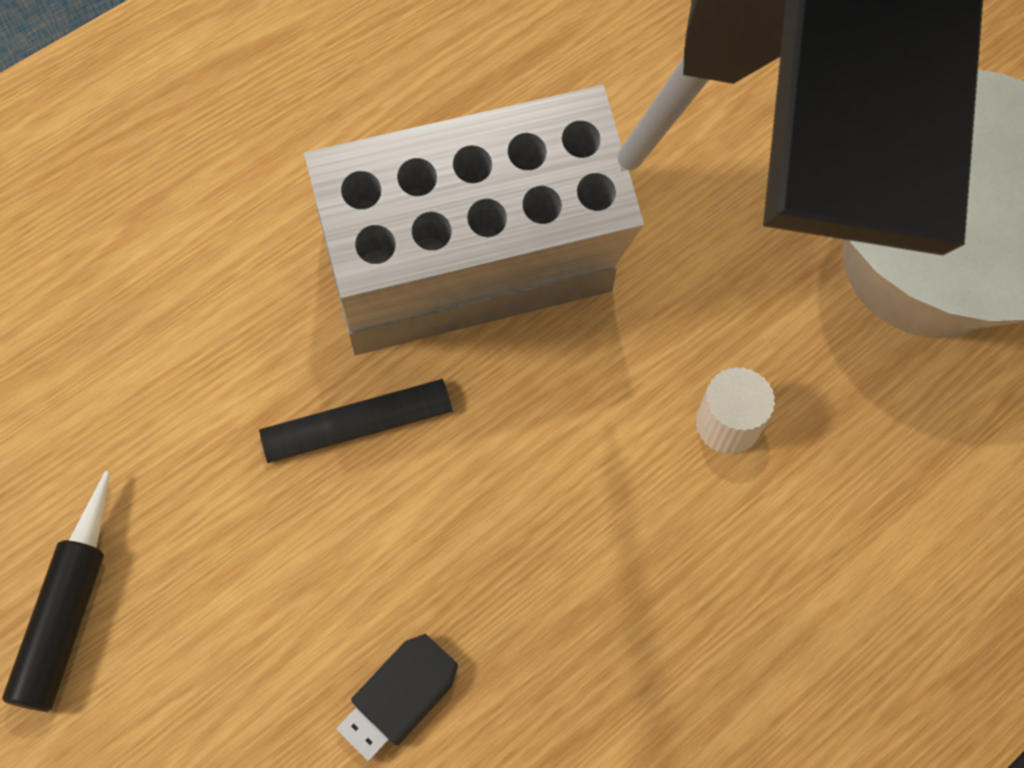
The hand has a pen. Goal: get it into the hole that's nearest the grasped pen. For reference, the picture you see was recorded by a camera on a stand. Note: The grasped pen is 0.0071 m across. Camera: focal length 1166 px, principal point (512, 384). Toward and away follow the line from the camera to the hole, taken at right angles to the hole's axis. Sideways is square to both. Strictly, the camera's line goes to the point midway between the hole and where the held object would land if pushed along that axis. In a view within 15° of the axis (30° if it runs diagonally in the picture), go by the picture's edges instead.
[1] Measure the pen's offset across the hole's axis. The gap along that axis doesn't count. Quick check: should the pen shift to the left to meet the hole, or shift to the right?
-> It should shift to the left.

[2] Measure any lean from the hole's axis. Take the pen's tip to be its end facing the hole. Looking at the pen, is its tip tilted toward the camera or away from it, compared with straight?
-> away

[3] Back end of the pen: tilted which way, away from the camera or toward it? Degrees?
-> Toward the camera, 6°
